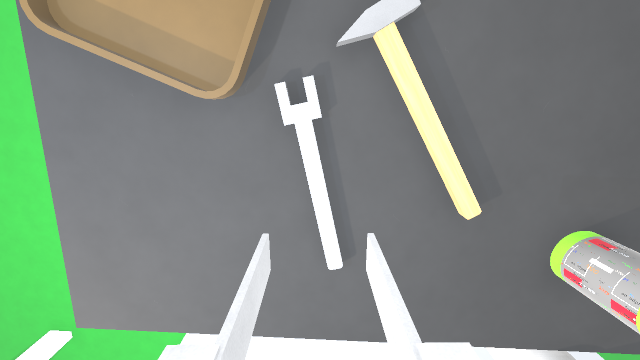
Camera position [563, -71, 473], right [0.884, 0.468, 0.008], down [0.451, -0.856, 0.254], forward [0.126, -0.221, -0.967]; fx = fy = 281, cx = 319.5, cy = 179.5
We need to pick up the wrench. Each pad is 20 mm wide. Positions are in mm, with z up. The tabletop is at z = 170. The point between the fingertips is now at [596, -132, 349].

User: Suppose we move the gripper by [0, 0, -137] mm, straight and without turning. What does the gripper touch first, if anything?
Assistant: Nothing

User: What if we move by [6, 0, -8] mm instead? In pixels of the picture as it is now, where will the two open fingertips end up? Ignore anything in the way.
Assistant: [282, 247] and [373, 247]

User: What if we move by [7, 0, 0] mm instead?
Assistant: [283, 257] and [379, 257]

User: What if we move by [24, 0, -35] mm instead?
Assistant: [314, 239] and [390, 238]

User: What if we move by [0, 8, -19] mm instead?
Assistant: [281, 223] and [367, 222]
